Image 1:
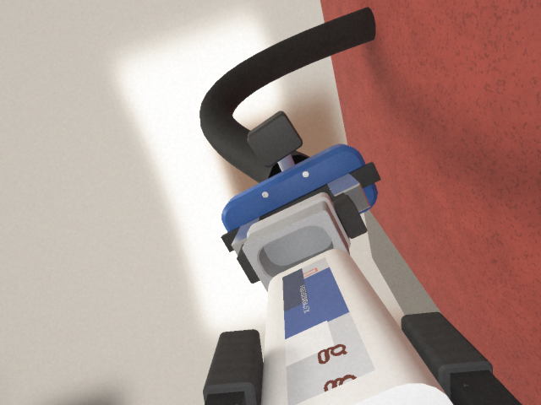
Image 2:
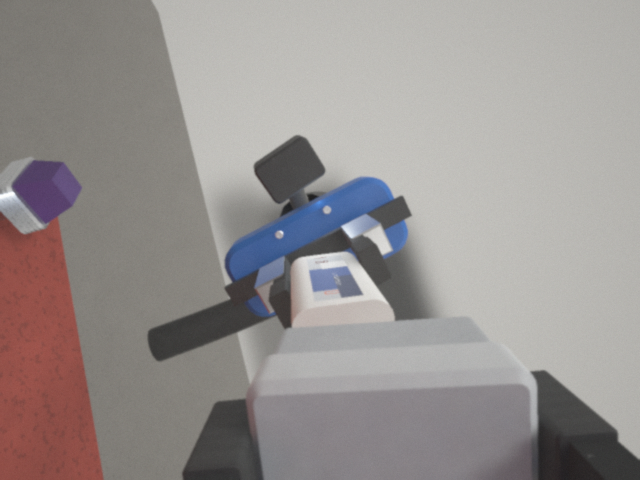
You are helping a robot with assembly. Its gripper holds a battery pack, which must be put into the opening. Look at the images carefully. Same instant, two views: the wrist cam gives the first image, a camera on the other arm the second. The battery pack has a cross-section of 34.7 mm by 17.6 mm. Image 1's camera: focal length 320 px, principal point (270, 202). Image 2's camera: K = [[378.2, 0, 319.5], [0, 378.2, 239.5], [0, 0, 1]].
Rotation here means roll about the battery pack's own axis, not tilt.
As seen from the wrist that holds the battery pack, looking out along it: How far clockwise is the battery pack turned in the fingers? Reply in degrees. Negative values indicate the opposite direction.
-21

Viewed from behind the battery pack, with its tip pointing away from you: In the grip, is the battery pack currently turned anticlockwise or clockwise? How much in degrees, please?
21 deg anticlockwise

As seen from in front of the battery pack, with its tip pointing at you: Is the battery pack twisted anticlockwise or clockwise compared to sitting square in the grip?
Clockwise
